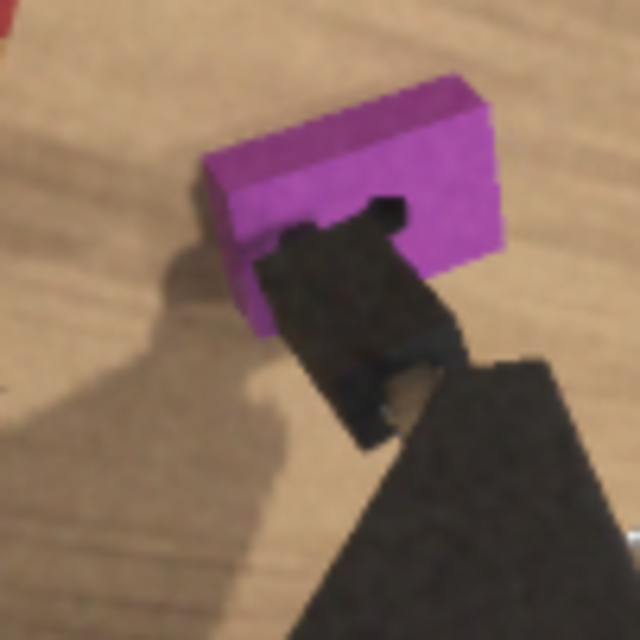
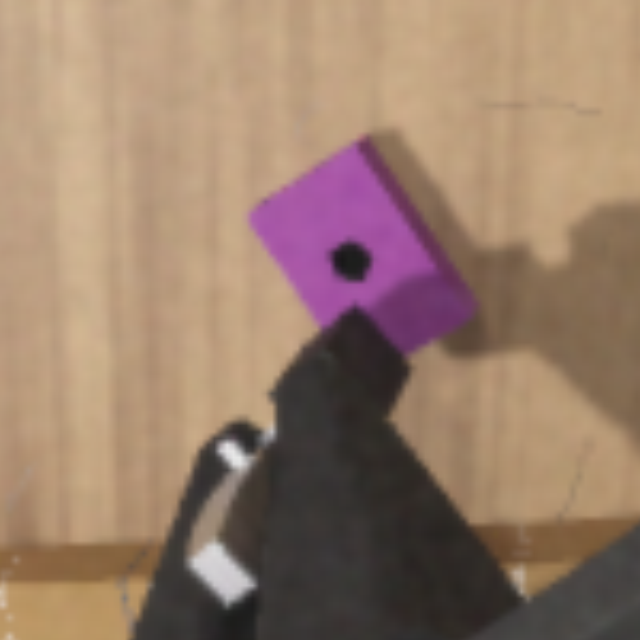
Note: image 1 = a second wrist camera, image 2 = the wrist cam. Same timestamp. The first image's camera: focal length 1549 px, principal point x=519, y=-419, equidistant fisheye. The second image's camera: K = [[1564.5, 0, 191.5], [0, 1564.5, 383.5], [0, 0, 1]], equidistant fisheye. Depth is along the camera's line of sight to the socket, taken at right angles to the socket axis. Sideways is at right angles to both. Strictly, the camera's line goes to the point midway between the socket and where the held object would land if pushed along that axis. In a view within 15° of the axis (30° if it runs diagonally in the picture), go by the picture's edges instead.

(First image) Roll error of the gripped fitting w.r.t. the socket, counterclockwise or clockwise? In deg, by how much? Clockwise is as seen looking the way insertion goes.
Can't tell exactly from this view: somewhere between 3° clockwise and 35° counterclockwise. A closer look or another angle would help.
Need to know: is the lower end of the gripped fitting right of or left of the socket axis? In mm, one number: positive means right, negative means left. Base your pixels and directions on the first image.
-7
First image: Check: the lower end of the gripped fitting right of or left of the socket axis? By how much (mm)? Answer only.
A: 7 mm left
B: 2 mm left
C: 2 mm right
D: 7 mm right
A
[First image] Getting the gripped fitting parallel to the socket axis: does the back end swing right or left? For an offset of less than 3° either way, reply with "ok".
ok
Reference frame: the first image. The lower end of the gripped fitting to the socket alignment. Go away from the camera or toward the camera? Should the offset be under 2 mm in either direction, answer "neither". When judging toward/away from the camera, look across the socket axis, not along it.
away
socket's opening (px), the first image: x=383, y=219
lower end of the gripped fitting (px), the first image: x=295, y=238
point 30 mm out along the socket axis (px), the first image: x=553, y=408
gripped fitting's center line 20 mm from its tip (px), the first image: x=395, y=369
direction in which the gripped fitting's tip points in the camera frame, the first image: [-0.49, -0.17, 0.85]
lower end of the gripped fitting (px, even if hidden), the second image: x=368, y=340
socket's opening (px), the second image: x=350, y=261
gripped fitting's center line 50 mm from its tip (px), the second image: x=258, y=514
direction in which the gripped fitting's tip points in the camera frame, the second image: [0.31, -0.35, 0.88]
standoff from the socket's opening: 2 mm
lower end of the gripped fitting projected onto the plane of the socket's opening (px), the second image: x=372, y=334
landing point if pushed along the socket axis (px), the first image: x=285, y=225
